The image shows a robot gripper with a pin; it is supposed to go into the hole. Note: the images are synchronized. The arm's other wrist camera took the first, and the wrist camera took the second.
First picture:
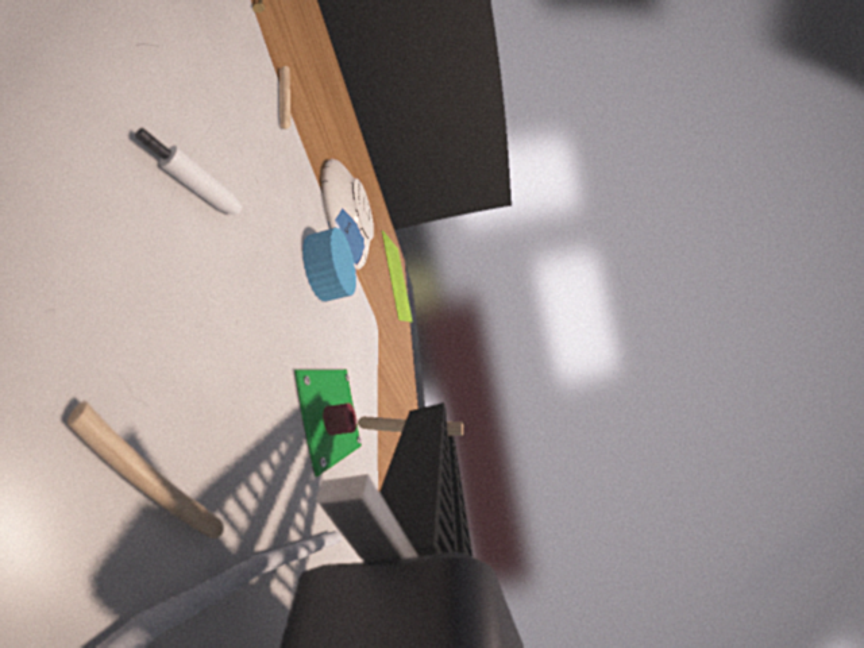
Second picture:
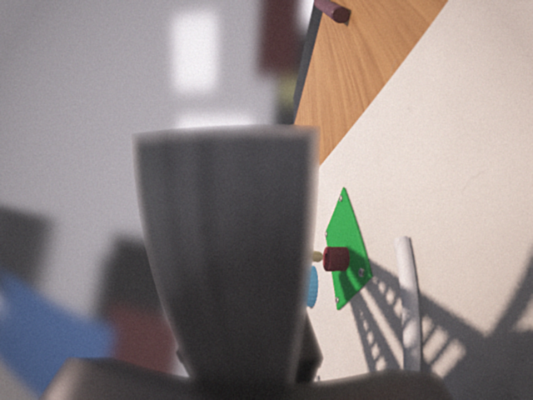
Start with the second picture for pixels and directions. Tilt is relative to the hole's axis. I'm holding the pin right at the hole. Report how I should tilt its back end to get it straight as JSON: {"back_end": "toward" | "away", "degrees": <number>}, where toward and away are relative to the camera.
{"back_end": "away", "degrees": 12}
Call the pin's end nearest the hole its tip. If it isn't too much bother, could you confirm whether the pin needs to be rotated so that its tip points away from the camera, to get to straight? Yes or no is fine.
No
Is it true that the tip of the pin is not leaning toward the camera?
Yes
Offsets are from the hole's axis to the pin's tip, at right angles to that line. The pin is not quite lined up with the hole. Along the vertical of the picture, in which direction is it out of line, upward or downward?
Upward
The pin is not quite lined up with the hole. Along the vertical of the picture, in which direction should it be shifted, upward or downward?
Downward
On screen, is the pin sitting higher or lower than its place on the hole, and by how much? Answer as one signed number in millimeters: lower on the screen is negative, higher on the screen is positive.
+1 mm
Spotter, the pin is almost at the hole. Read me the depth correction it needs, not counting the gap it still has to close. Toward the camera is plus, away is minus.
-2 mm
